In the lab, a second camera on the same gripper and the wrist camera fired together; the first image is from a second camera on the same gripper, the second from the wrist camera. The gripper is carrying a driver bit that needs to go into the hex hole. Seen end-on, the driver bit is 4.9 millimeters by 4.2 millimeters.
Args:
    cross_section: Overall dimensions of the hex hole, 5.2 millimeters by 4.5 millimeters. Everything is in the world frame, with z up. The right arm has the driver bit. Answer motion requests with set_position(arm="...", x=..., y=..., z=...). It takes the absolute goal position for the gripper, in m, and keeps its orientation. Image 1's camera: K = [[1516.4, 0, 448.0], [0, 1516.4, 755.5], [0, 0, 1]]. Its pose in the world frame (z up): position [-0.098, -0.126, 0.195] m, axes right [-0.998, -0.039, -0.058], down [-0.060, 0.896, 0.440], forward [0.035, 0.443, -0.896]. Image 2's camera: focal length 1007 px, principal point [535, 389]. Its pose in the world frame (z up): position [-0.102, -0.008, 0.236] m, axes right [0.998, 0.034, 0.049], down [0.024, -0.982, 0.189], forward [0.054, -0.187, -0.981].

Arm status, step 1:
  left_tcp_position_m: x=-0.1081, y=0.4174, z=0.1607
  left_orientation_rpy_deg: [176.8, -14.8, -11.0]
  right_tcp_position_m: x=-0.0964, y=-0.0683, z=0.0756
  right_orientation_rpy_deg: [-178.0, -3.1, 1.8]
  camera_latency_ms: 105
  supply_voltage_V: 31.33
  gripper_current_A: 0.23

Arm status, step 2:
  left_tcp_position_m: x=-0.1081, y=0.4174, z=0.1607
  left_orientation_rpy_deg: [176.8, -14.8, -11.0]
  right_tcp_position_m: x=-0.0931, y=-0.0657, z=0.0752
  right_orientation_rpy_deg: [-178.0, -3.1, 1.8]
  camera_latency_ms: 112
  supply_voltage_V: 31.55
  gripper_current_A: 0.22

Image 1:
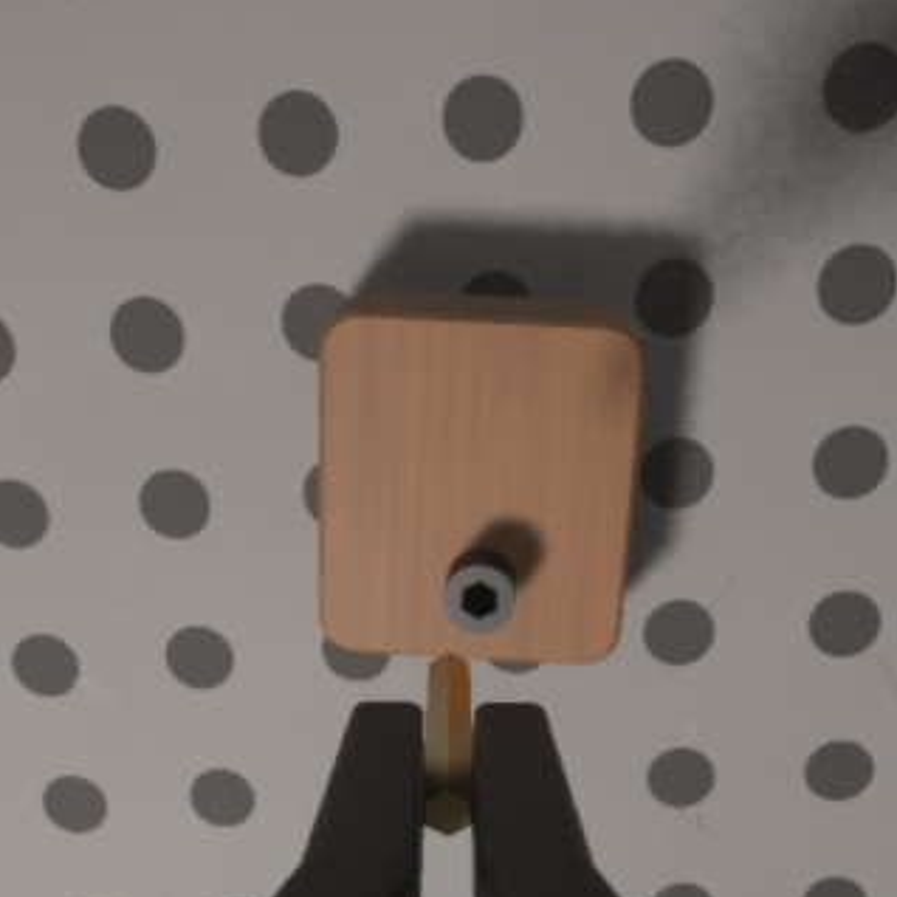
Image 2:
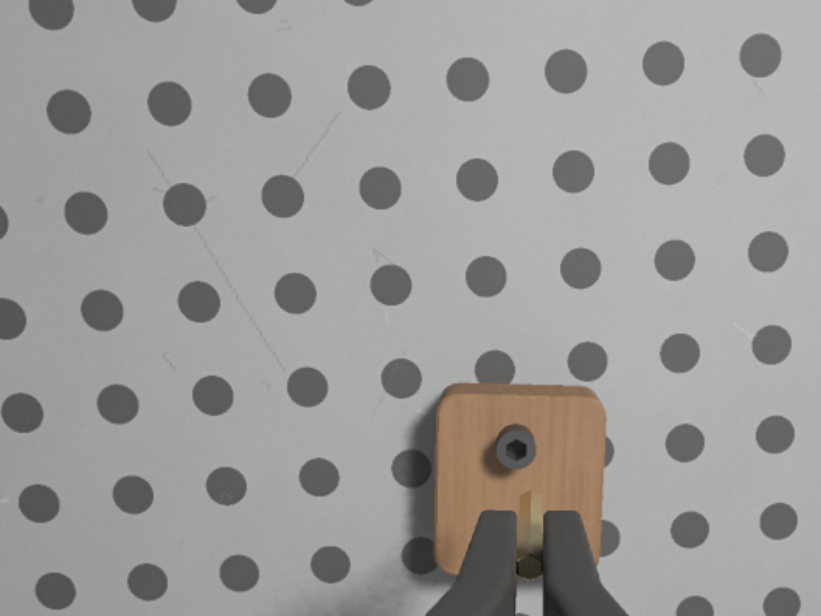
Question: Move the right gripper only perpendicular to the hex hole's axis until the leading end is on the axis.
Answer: set_position(arm="right", x=-0.0952, y=-0.0631, z=0.0752)

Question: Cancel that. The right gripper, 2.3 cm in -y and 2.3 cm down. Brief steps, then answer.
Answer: Now at x=-0.0931, y=-0.0657, z=0.0752
Move by x=0.0000, y=-0.0230, z=-0.0230
x: -0.0931 + 0.0000 = -0.0931
y: -0.0657 - 0.0230 = -0.0887
z: 0.0752 - 0.0230 = 0.0522
Answer: set_position(arm="right", x=-0.0931, y=-0.0887, z=0.0522)

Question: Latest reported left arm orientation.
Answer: [176.8, -14.8, -11.0]
